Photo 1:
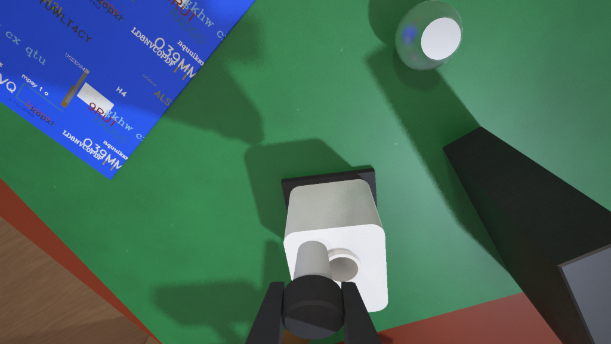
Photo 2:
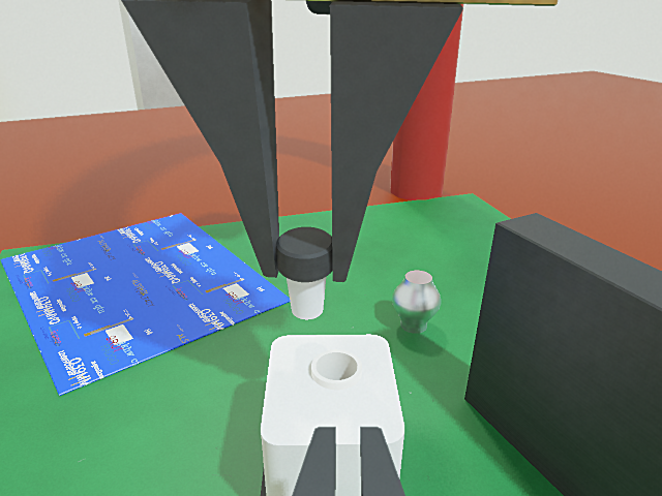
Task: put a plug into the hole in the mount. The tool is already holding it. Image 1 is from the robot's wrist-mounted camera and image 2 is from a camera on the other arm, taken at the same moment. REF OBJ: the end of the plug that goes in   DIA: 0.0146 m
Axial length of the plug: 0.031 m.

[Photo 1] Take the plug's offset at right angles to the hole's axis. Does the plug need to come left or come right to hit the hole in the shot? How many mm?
Right, 12.2 mm
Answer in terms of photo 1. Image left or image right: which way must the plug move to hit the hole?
Image right
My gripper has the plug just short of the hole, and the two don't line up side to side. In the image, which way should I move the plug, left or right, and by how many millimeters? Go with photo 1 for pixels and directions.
Right, 12.2 mm
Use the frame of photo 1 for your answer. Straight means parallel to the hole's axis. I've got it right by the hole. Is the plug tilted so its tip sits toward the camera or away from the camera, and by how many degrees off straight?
Tip toward the camera, 5°
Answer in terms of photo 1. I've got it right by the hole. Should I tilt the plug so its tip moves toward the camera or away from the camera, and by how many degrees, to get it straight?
Tip away from the camera, 5°
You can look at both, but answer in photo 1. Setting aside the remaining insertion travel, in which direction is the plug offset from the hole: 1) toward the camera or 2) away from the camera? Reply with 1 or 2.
1
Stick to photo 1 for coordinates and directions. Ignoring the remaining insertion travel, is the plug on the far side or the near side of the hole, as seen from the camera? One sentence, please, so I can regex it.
It is on the near side.
